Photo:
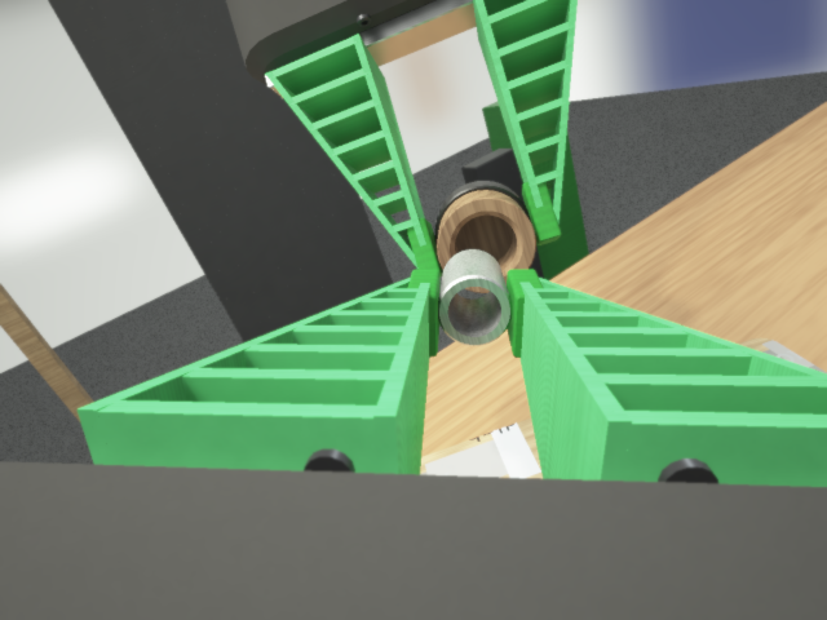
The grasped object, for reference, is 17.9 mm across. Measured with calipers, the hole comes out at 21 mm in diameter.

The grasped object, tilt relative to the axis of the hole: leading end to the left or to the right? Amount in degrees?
0°
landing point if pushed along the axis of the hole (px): (470, 258)
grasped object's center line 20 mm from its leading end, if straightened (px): (474, 302)
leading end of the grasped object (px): (472, 279)
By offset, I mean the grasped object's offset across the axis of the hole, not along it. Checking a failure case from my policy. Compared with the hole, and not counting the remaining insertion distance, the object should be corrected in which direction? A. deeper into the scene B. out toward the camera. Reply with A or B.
B
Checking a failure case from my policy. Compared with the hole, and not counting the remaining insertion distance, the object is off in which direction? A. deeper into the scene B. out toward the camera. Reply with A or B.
A
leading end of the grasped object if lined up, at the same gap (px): (490, 266)
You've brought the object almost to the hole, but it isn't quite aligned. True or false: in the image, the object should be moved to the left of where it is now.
False
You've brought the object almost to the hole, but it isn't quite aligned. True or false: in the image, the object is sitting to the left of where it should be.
True
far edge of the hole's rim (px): (490, 276)
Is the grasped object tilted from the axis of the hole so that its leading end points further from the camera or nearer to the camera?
further
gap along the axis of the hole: 22.5 mm
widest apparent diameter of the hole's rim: 63 px
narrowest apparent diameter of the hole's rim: 60 px
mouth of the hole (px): (486, 247)
